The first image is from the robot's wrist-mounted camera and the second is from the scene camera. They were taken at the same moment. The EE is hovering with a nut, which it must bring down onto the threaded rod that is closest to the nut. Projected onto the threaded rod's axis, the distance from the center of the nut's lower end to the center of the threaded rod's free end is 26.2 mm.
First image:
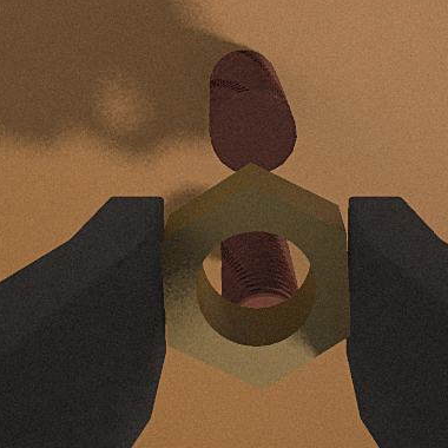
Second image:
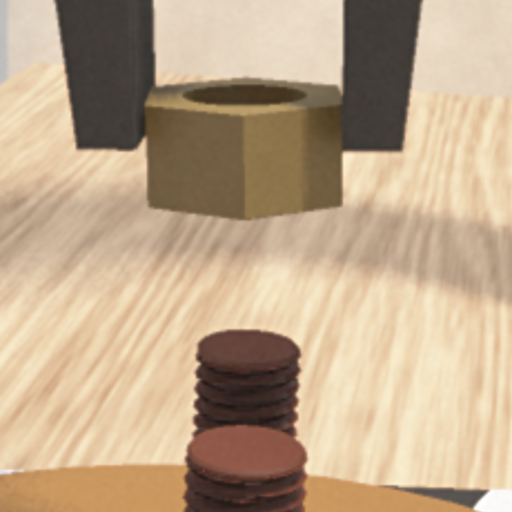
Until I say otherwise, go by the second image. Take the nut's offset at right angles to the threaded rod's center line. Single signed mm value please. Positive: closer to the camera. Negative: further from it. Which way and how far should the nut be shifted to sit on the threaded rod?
-12.7
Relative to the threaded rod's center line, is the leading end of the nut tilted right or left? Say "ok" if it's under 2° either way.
Right
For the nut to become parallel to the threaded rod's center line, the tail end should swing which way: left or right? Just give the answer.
Right
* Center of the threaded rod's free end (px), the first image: [253, 134]
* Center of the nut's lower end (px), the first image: [256, 256]
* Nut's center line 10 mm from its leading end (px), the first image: [256, 280]
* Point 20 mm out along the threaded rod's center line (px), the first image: [259, 164]
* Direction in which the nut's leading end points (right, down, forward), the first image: [0.00, -0.14, 0.99]
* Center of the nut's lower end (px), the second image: [245, 195]
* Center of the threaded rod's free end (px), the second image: [248, 345]
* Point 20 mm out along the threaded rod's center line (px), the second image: [254, 214]
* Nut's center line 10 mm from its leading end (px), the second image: [245, 121]
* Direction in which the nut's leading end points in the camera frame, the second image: [0.00, 0.95, 0.32]
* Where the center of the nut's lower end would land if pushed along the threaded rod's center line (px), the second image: [237, 375]
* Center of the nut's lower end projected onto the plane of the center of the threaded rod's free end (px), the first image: [249, 202]
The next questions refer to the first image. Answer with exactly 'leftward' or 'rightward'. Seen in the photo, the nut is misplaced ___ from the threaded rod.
leftward
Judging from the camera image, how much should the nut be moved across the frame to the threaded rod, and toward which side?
2.6 mm toward the right
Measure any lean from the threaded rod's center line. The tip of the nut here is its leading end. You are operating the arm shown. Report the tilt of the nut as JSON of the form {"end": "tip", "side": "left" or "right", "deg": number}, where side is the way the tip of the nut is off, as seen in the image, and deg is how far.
{"end": "tip", "side": "right", "deg": 2.7}
